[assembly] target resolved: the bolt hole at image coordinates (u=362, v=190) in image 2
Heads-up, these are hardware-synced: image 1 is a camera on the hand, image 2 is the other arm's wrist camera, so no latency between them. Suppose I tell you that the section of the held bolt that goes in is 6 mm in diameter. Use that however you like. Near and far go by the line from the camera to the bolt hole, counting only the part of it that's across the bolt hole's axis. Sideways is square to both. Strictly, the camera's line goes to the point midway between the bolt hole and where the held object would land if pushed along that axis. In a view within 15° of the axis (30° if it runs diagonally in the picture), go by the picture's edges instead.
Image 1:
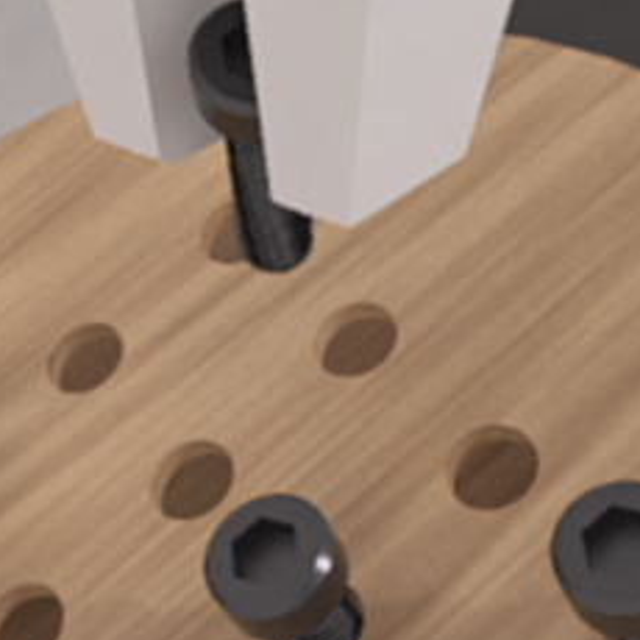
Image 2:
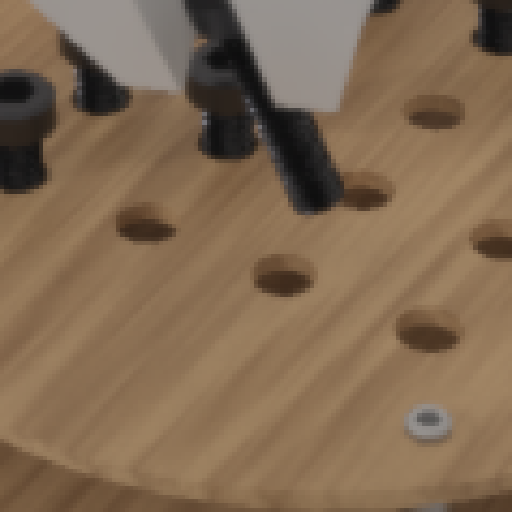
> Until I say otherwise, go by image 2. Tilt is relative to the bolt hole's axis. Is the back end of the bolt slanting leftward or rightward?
It slants leftward.
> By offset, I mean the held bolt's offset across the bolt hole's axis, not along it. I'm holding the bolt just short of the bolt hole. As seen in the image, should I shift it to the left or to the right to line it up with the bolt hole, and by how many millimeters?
To the right, 4.5 mm
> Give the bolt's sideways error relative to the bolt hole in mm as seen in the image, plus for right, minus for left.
-4.5 mm
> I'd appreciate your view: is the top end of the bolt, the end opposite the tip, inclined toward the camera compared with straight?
No
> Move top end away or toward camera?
toward
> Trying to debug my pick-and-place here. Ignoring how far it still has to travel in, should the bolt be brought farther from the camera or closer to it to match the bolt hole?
Farther
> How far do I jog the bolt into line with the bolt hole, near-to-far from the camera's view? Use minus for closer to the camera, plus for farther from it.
+16.1 mm
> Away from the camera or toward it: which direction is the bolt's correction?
Away from the camera.
